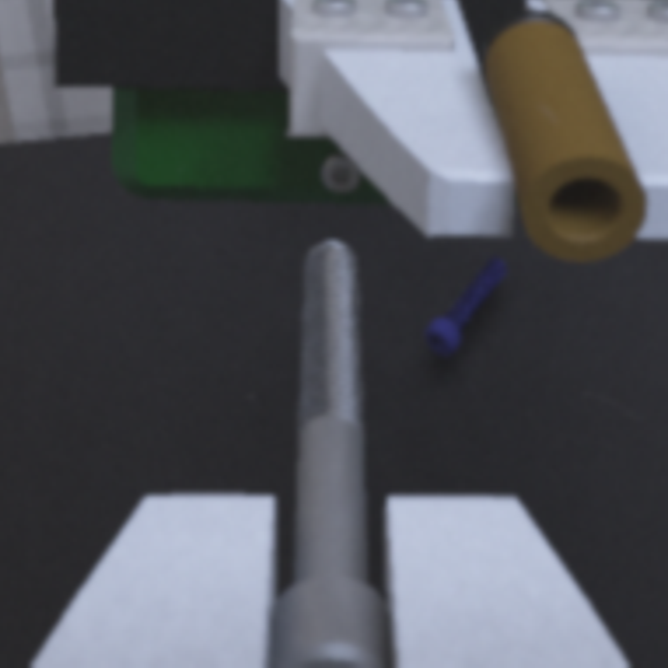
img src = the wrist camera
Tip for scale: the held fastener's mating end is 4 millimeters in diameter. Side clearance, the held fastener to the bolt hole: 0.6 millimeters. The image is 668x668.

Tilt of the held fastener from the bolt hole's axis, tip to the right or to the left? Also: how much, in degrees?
left, 0.7 deg
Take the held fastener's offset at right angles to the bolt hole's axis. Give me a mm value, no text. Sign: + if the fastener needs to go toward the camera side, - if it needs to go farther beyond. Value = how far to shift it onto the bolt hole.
1.4
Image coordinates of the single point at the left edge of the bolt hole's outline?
x=550, y=214
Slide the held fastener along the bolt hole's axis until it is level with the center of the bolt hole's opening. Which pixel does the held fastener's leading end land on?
x=330, y=261
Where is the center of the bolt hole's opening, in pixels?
x=585, y=209
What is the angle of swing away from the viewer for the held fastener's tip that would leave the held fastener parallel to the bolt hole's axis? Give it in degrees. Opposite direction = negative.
-3.0
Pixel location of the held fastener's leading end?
x=330, y=263
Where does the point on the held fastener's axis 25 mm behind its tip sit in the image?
x=330, y=567
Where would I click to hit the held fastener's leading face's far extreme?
x=335, y=285
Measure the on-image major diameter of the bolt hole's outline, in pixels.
70 px
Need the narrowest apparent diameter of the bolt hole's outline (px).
57 px
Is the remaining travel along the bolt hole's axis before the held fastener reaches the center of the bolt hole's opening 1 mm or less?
yes
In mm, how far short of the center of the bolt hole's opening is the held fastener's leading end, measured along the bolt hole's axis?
0.2 mm
